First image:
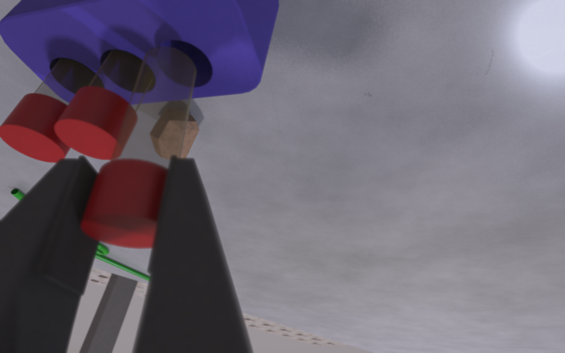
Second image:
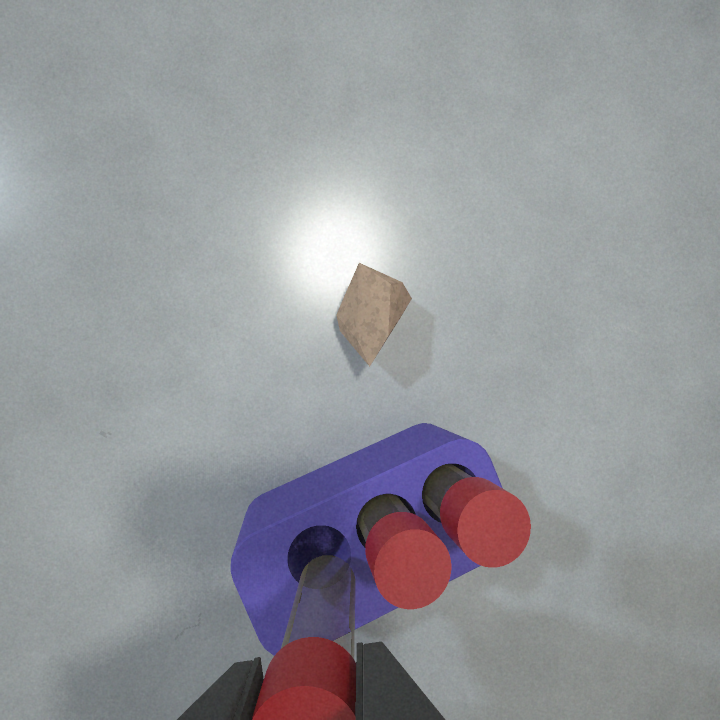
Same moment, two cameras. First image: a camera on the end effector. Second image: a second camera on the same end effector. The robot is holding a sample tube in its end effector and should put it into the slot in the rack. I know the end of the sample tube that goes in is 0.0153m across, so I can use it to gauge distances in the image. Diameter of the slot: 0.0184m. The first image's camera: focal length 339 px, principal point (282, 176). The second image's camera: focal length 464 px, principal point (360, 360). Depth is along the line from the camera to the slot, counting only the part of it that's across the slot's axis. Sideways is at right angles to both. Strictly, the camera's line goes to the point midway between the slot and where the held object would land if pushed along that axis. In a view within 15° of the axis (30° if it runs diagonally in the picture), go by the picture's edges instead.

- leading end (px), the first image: (170, 66)
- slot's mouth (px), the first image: (184, 65)
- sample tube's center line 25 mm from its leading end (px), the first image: (154, 129)
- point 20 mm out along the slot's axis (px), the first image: (164, 109)
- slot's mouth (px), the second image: (319, 557)
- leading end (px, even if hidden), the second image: (328, 581)
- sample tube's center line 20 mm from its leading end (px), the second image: (322, 622)
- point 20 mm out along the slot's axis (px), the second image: (324, 590)
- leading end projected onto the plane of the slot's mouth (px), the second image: (326, 571)
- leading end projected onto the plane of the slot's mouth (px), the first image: (177, 53)

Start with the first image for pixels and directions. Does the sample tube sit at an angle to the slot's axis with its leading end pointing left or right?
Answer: left

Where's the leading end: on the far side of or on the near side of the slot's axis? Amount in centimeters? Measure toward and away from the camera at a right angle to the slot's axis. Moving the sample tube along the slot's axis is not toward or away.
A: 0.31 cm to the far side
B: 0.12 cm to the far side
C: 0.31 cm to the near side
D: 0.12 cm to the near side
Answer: C

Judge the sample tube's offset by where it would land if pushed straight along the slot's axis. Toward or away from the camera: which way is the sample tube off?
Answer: Toward the camera

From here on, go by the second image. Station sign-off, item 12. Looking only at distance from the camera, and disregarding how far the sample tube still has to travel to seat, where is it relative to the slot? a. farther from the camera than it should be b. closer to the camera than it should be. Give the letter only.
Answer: a
